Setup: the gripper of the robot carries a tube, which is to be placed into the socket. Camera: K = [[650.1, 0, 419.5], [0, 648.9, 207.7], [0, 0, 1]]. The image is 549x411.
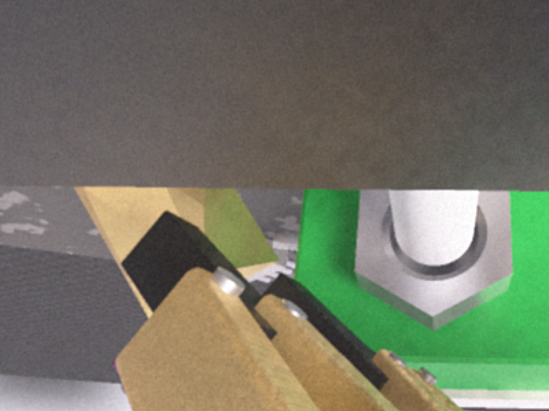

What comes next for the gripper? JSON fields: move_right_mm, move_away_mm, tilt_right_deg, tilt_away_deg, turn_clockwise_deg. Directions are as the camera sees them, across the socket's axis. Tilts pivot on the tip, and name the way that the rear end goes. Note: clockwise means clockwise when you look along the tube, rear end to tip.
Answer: {"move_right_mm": 0.0, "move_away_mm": 0.0, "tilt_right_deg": 0, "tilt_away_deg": 0, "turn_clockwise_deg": 0}
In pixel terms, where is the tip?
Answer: (434, 228)
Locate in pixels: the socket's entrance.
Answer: (434, 230)
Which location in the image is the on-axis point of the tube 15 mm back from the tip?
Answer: (433, 201)
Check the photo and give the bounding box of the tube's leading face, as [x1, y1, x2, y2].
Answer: [395, 194, 472, 264]
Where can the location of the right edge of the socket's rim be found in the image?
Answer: (479, 230)
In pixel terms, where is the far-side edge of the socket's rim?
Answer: (433, 190)
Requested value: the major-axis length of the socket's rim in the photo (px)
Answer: 90 px
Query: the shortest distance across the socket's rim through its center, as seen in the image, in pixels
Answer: 82 px
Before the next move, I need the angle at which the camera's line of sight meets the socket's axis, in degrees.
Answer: 23.4 degrees
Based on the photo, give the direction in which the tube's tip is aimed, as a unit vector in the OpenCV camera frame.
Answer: [0.02, 0.43, 0.90]
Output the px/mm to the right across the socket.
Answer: 4.1
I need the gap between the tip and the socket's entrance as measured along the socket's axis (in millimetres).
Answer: 1.2 mm
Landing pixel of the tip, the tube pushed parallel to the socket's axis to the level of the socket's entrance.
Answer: (434, 230)
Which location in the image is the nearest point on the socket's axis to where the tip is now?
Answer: (434, 228)
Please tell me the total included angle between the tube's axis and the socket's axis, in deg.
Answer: 0.0 degrees
